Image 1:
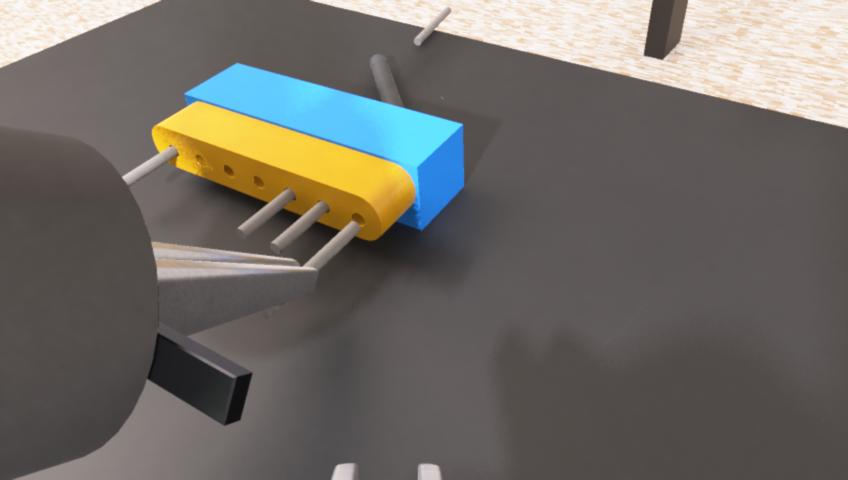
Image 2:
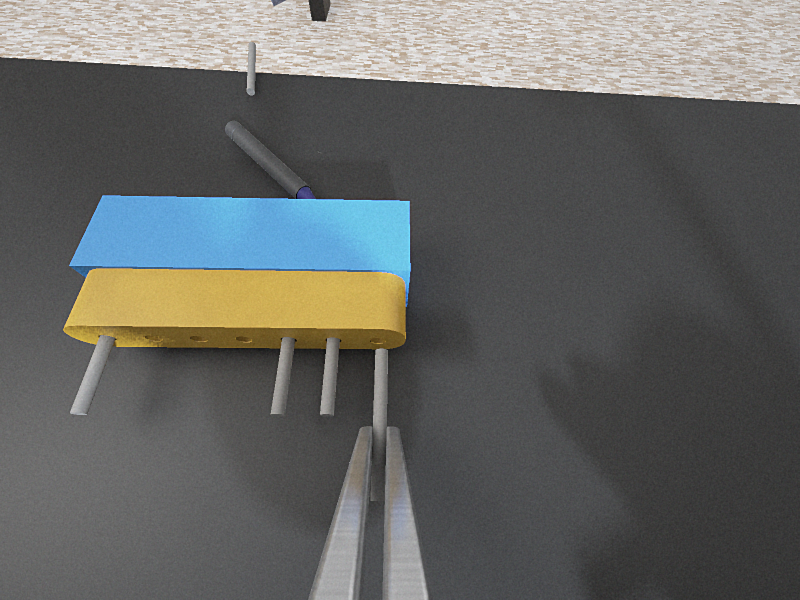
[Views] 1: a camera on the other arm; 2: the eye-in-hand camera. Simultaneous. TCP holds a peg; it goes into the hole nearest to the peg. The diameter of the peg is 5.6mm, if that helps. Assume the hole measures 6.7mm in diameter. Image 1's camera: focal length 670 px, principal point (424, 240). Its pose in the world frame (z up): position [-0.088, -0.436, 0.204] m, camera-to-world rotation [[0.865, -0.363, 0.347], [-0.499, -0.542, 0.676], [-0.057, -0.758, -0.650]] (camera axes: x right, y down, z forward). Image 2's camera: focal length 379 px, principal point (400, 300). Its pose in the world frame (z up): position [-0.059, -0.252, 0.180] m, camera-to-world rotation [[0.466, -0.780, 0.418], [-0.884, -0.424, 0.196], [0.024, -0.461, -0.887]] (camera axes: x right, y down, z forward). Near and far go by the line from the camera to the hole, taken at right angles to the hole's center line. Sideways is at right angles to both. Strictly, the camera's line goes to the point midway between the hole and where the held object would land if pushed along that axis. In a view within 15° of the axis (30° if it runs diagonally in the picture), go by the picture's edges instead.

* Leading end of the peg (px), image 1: (355, 226)
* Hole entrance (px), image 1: (358, 219)
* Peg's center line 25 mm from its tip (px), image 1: (319, 260)
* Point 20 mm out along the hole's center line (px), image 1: (330, 245)
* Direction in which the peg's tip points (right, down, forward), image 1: [0.53, -0.57, 0.62]
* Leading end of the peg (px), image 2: (381, 350)
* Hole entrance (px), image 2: (377, 340)
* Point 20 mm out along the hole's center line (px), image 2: (376, 385)
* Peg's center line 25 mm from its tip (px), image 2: (380, 408)
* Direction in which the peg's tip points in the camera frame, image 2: [0.00, -0.89, 0.46]
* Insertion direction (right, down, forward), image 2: [0.00, -0.89, 0.46]
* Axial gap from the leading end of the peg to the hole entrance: 4.7 mm
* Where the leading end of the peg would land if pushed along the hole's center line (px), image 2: (382, 340)
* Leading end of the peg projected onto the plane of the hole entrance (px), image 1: (361, 220)
